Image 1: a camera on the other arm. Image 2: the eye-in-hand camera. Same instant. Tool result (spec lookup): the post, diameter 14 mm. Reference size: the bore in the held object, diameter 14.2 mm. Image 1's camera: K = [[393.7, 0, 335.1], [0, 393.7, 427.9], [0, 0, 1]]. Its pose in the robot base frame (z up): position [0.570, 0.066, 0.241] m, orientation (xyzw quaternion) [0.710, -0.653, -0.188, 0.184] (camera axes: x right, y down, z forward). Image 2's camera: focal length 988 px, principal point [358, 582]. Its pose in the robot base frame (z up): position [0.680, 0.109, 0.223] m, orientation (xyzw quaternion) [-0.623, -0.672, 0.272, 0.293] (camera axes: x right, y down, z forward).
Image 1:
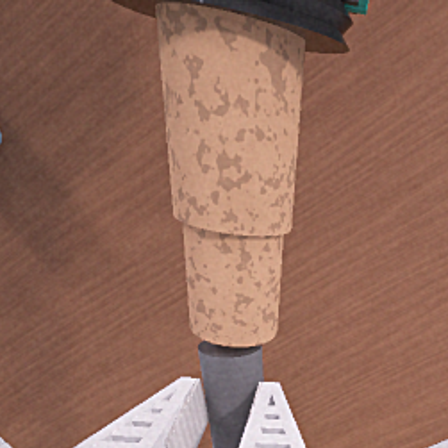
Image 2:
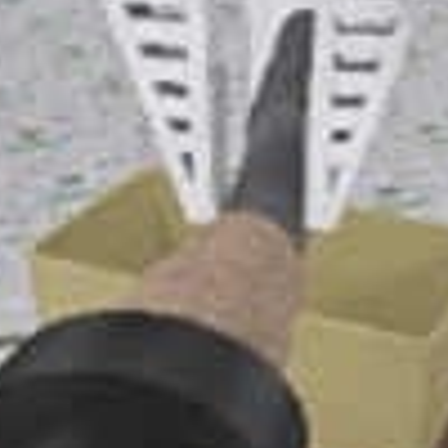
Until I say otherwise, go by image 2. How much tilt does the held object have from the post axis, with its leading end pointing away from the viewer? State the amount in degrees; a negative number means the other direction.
2

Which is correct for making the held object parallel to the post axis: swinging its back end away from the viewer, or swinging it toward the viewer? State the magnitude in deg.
2° away

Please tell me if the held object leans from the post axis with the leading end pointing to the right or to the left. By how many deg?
7° right

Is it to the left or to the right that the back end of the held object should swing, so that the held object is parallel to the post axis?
Right
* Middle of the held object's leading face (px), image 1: [234, 328]
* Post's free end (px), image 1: [230, 345]
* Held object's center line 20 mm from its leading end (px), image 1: [234, 229]
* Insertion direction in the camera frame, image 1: [-0.04, 0.84, 0.54]
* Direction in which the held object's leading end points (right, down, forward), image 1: [-0.15, 0.79, 0.60]
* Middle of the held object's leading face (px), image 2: [245, 275]
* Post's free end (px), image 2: [257, 263]
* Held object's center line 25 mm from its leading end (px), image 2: [203, 341]
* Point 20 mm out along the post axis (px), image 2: [242, 323]
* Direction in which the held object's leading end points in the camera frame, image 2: [0.12, -0.59, 0.80]
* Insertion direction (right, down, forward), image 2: [0.02, -0.65, 0.76]
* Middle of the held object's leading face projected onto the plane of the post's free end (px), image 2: [248, 264]
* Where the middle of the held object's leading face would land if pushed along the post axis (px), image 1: [236, 345]
